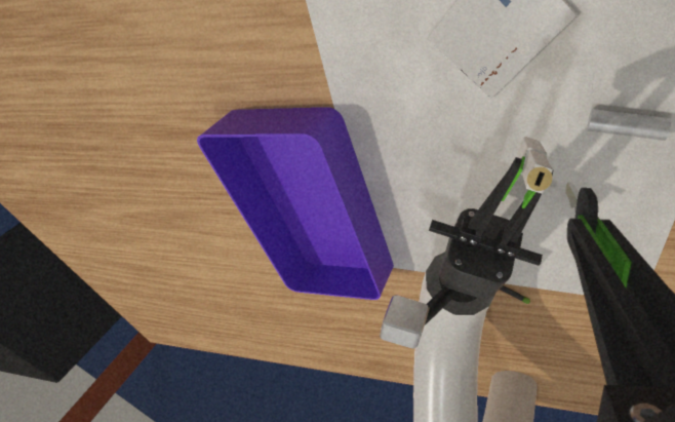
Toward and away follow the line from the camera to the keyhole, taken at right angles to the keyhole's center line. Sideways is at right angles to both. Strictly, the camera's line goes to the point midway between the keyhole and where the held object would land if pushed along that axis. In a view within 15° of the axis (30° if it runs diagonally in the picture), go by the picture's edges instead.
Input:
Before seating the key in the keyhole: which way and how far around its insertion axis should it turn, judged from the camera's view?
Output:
clockwise 17°

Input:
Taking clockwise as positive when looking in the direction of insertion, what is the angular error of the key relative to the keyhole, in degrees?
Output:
-17°

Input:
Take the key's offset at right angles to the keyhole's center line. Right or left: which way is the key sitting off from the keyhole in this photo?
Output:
right
